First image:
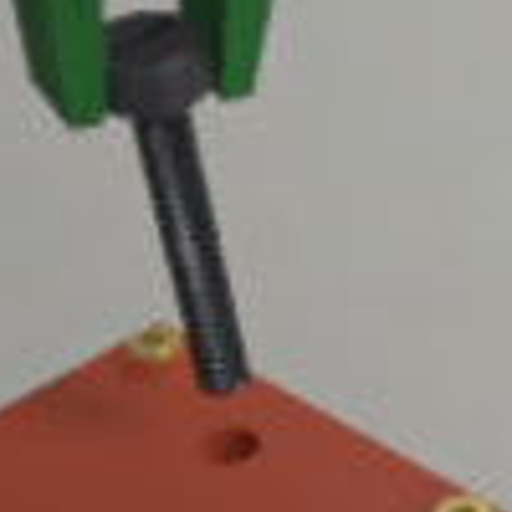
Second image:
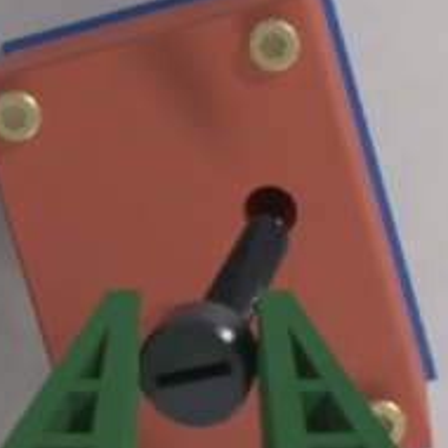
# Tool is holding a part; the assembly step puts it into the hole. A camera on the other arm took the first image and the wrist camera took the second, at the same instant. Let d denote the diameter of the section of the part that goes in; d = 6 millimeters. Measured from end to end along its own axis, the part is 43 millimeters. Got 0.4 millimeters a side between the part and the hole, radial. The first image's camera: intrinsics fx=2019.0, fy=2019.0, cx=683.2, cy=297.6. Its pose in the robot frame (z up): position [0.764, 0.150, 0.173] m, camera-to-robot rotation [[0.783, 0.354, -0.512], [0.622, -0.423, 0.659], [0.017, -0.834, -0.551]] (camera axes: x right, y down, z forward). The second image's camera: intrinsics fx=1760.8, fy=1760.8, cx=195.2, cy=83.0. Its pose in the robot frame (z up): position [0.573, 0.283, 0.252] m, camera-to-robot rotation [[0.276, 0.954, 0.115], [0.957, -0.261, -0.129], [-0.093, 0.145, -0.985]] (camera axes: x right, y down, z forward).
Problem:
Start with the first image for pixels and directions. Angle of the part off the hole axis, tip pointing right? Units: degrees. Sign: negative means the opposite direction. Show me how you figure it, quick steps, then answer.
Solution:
Tip at (224, 379)
30 mm back along its center line: (169, 154)
If it were straight, that would be at (191, 133)
The difference has a component of 23.8 px left
At about 10.48 px/mm, that's 23.8 / 10.48 = 2.3 mm
Its back end leans asin(2.3 / 30) = 4° that way, so its tip points right
=> 4
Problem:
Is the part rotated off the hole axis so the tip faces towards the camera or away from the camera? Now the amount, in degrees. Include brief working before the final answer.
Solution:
If it were straight, the part would be seen about 55° from end-on
It's seen about 49° from end-on
Its back end leans 55 - 49 = 6° towards the camera, so its tip points away from the camera
=> Away, 6°
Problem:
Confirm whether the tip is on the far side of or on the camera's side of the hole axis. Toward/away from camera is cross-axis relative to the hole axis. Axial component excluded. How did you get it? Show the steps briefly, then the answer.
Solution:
The first image: tip at (224, 379), hole at (229, 445)
The second image: tip at (266, 238), hole at (270, 212)
Let g be the gap along the axis, d the offset away from the first image's camera, and s the offset to the right in the first image
s ≈ 0.4 mm
In the first image it looks 7.1 mm out along the axis: 0.8 g + 0.6 d = 7.1
In the second image it looks 3.1 mm out along the axis: 0.22 g - 0.97 d + 0.13 s = 3.1
Solving: g = 9.6 mm, d = -1.0 mm
=> Camera's side
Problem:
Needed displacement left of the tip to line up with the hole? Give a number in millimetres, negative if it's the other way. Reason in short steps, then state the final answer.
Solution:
Tip at (224, 379), hole at (229, 445)
Gap along the axis ≈ 9.6 mm
Pushed straight in, it lands at (233, 450)
Its miss has a component of 3.7 px right
Scale that way ≈ 9.35 px/mm
Offset = 3.7 / 9.35 = 0.4 mm
=> 0.4
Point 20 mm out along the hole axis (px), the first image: (208, 293)
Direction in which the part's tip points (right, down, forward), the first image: [0.03, 0.76, 0.65]
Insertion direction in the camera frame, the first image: [-0.02, 0.83, 0.55]
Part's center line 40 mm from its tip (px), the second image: (199, 362)
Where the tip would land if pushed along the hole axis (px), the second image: (270, 220)
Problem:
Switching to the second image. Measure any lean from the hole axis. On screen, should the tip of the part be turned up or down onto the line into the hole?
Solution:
down
